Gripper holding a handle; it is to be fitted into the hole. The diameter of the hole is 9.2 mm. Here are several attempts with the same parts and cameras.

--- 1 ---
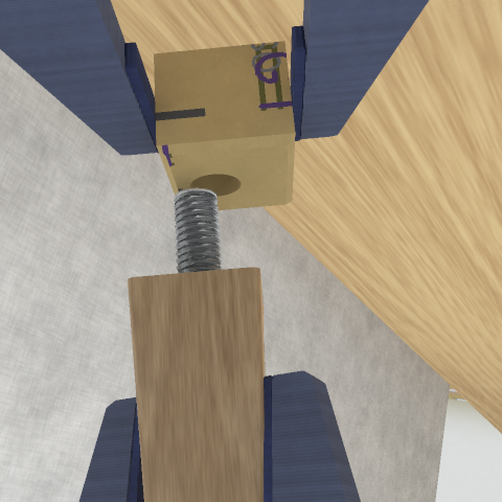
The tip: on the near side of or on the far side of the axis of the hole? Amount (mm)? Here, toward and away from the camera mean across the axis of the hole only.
0.4 mm to the near side
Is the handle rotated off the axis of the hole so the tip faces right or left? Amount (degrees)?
0 degrees
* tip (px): (195, 196)

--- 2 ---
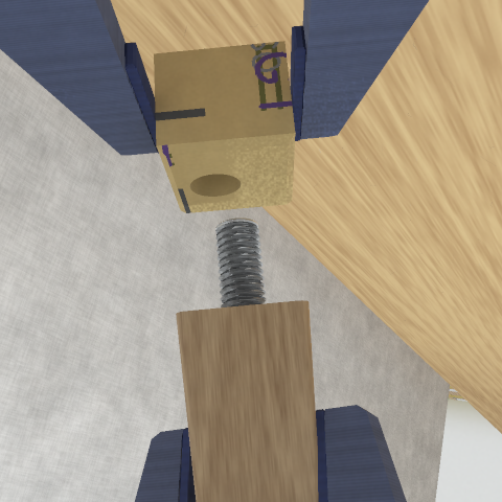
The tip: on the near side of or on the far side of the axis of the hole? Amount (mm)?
1.5 mm to the far side
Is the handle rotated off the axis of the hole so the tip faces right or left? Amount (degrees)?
1 degree left
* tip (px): (237, 226)

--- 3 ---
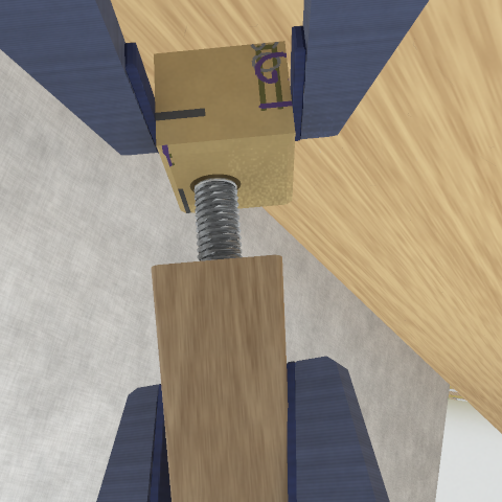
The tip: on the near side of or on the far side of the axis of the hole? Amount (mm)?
0.0 mm
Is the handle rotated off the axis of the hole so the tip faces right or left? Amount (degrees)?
0 degrees
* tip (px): (215, 186)

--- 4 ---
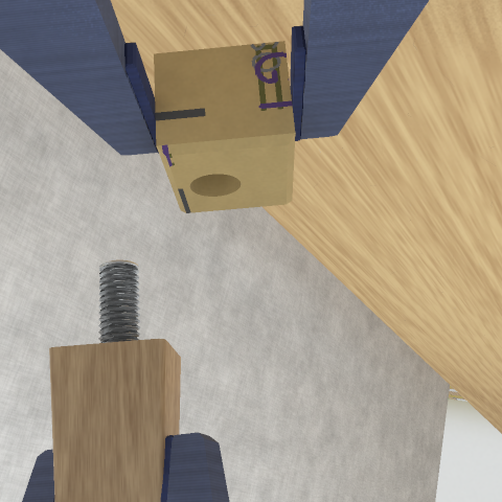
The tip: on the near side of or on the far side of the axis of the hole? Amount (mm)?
18.1 mm to the far side
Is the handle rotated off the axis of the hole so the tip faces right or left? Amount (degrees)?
0 degrees
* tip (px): (119, 266)

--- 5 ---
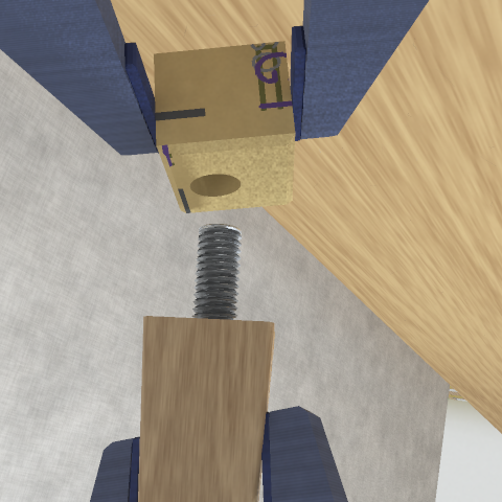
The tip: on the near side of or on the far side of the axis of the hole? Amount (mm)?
1.7 mm to the far side
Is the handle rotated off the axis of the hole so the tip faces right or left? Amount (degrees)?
7 degrees right
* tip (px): (220, 229)

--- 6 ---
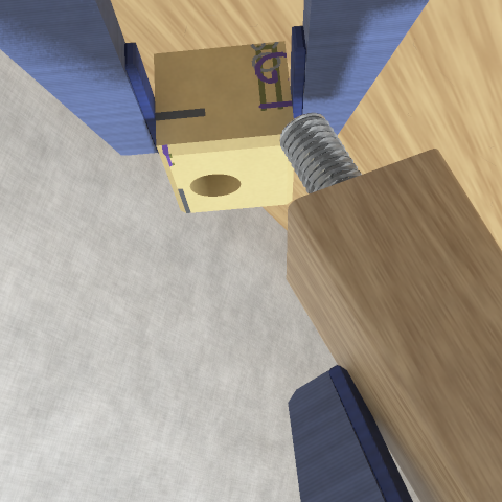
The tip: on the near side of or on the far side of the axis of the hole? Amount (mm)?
19.4 mm to the near side
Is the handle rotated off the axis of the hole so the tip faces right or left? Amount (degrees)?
19 degrees left
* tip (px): (302, 131)

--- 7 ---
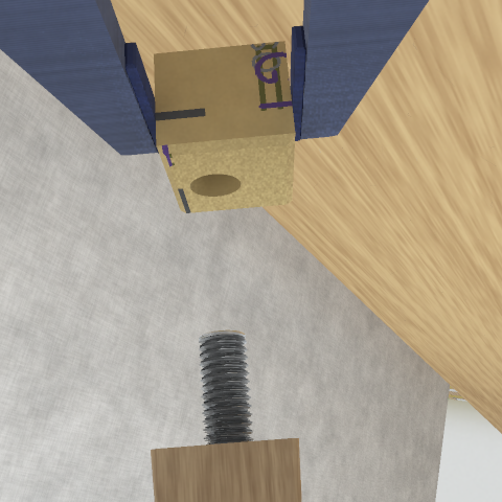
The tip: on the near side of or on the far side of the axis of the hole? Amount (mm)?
1.8 mm to the near side
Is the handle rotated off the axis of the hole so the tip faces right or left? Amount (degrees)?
0 degrees
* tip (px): (222, 335)

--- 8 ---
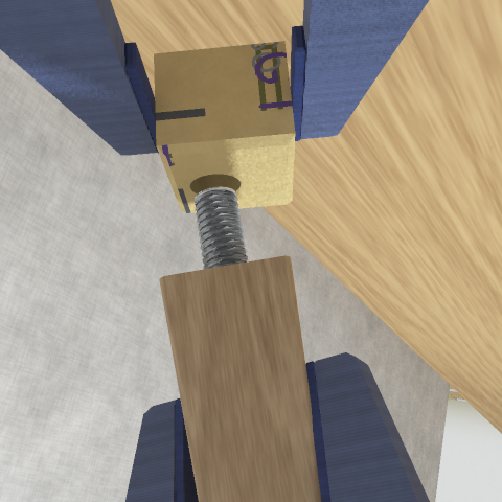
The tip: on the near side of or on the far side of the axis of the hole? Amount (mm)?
0.2 mm to the far side
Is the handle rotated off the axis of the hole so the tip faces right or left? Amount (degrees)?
5 degrees left
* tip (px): (215, 196)
